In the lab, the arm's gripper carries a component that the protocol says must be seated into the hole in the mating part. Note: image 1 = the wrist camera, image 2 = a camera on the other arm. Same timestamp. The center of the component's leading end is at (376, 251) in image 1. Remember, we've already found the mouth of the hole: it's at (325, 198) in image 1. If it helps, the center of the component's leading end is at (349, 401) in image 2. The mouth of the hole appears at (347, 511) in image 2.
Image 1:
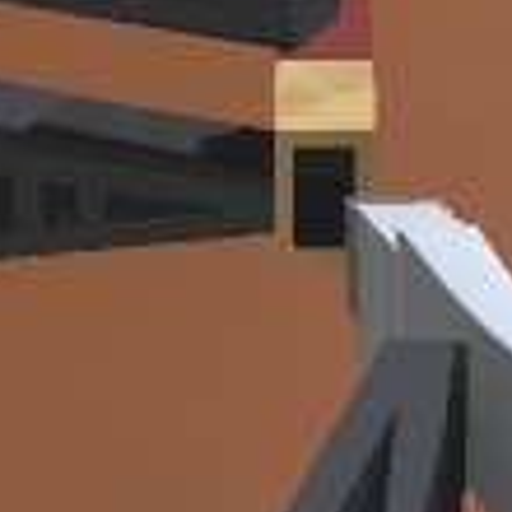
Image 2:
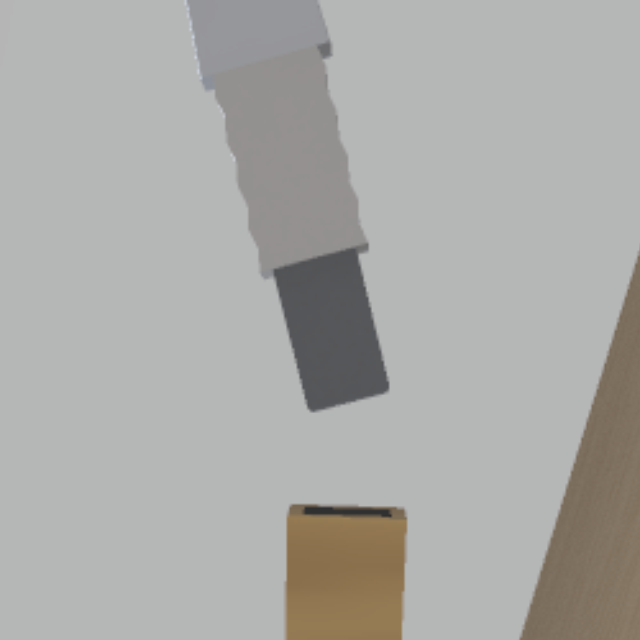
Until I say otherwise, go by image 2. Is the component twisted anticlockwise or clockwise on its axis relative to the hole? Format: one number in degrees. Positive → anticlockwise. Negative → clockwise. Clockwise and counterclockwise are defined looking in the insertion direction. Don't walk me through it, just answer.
0
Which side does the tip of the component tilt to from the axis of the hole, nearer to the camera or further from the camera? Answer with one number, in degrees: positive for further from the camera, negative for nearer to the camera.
-7
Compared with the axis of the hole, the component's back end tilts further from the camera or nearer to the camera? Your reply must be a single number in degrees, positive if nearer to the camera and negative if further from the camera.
-7
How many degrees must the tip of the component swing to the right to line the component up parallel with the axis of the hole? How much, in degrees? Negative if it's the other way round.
-16
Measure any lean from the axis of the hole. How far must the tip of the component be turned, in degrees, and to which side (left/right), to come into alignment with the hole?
16 degrees, left
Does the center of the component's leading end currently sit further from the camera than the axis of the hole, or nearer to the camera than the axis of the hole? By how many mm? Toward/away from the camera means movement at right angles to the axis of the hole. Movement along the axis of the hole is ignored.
Further, 3.4 mm
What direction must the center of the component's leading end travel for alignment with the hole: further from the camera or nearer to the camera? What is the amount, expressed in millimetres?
Nearer, 3.4 mm
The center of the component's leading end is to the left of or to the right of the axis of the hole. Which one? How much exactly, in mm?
Left, 0.1 mm
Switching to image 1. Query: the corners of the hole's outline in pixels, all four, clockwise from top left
(292, 146), (356, 147), (356, 248), (294, 247)
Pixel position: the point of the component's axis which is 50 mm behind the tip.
(507, 401)
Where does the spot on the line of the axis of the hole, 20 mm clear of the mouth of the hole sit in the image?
(324, 327)
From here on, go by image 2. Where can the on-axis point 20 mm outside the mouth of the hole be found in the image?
(355, 265)
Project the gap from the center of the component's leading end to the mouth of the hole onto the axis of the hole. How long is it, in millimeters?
8.9 mm
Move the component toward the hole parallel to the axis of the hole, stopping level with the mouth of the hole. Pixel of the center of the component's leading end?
(346, 505)
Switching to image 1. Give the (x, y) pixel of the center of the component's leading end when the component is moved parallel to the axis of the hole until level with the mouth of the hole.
(374, 196)
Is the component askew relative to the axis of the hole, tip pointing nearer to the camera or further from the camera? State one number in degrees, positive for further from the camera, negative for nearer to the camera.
+16
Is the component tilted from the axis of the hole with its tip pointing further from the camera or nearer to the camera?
Further
